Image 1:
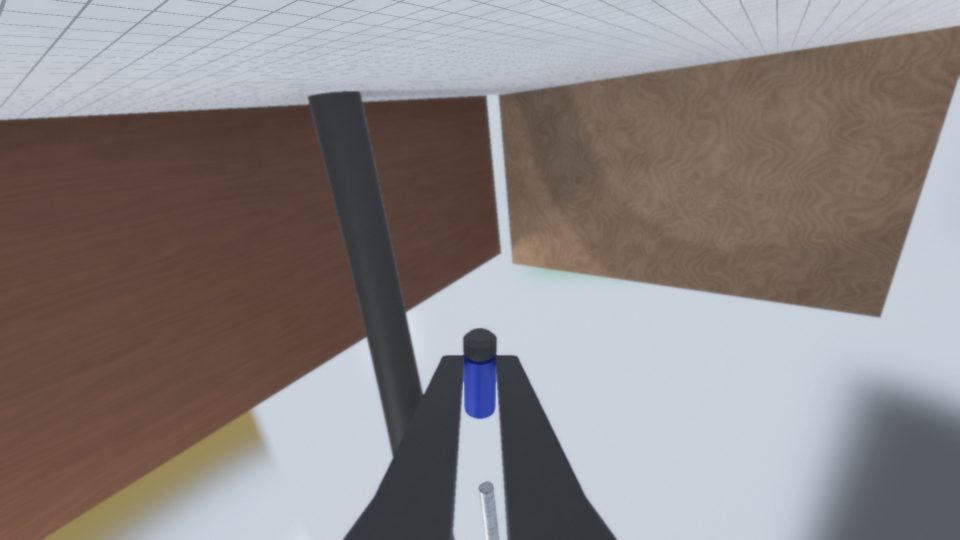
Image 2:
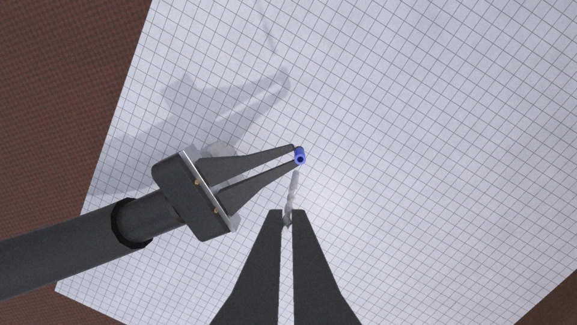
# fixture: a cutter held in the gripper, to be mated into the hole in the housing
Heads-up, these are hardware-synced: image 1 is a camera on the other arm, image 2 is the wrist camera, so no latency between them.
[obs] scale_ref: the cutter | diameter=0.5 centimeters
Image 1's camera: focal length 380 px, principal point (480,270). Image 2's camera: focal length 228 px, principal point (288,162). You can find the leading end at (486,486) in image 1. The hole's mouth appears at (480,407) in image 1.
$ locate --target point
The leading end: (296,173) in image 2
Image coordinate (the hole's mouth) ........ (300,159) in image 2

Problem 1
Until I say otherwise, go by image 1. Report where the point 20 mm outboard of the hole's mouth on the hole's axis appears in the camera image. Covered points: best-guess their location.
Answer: (480,455)
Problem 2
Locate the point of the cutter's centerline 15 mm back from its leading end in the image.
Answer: (490,519)
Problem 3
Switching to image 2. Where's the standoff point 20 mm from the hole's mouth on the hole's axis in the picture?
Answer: (301,168)
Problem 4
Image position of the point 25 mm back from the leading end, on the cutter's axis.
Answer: (293,186)
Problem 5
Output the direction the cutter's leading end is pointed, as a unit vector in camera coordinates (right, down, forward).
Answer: [0.09, -0.29, 0.95]
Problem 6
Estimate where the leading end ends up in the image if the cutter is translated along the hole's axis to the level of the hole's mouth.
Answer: (294,159)
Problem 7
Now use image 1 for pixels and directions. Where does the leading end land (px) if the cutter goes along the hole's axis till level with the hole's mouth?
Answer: (486,417)
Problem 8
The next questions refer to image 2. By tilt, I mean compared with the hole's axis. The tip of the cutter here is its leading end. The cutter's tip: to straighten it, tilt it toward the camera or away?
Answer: Toward, by 4°.
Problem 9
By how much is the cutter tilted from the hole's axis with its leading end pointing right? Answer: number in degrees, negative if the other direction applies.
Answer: 5
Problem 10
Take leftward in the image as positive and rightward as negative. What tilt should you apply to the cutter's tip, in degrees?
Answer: 5°
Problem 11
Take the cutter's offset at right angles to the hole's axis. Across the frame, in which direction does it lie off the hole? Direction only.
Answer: left
